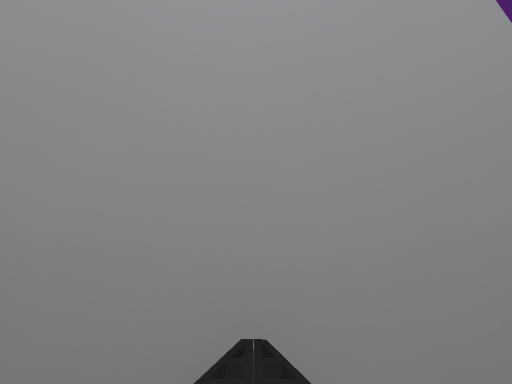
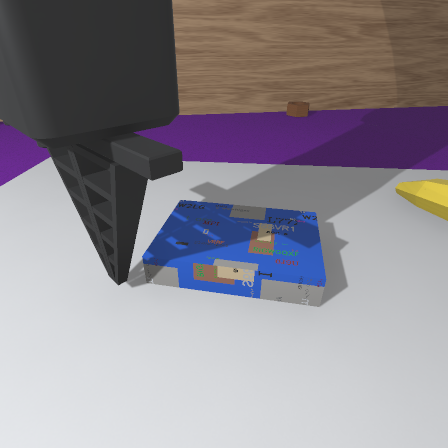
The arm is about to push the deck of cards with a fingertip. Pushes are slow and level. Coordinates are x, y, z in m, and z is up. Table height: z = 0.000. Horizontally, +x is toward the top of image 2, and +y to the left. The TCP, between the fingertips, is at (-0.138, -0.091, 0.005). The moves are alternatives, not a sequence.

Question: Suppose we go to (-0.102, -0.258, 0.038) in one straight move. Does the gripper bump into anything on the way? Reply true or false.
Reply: true

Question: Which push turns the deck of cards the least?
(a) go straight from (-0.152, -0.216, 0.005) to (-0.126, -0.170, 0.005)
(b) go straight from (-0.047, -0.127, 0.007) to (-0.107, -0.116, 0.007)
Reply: (a)

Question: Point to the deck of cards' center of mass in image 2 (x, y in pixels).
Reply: (238, 244)

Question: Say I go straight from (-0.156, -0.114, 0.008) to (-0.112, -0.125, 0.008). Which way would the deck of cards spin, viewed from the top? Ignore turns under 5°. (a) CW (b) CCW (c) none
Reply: a

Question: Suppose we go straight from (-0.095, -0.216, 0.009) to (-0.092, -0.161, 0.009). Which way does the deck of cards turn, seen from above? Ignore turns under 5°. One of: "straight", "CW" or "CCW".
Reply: CCW

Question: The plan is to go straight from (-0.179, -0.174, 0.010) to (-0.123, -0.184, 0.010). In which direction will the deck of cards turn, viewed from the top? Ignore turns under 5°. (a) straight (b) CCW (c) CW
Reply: b

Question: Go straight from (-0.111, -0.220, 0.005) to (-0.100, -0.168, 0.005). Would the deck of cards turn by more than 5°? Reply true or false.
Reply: true

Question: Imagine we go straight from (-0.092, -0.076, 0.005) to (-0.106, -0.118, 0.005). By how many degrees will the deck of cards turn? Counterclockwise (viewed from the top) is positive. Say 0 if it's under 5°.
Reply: 0
